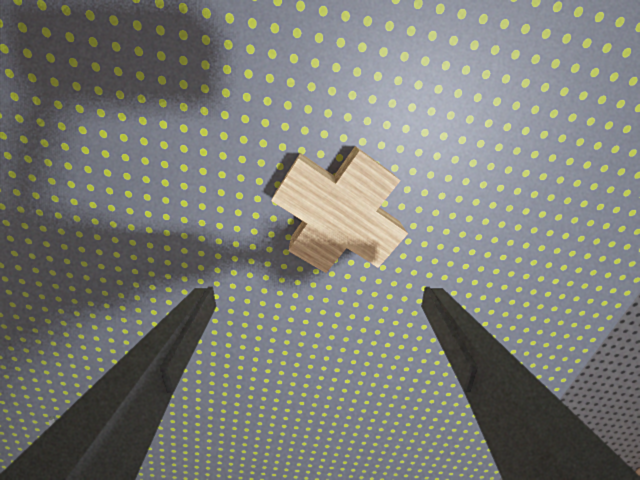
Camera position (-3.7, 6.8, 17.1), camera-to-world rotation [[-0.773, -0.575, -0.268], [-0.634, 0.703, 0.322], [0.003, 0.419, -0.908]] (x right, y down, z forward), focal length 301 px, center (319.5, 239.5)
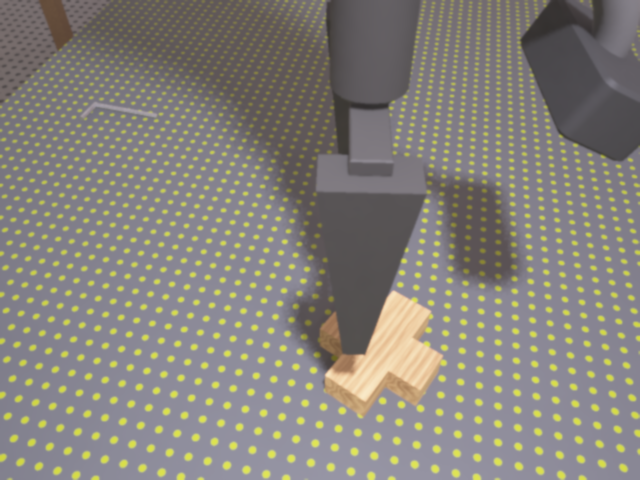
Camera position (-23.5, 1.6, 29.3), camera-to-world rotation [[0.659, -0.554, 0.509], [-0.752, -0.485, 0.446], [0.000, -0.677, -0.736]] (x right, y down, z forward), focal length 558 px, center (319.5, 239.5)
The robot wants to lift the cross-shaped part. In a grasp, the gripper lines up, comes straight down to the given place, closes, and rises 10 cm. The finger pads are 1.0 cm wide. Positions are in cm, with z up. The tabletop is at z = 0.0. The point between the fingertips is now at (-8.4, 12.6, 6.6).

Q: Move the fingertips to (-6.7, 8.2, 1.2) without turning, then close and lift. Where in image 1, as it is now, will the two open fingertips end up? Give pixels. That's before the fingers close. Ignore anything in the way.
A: (262, 164) and (429, 164)

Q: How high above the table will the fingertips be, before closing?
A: 1.2 cm

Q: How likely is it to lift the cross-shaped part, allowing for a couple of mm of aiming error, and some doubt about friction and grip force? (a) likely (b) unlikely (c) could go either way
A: b

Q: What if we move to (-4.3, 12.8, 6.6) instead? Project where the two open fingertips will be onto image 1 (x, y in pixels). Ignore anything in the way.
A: (118, 244) and (344, 244)

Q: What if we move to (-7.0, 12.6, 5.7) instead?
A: (193, 267) and (393, 267)
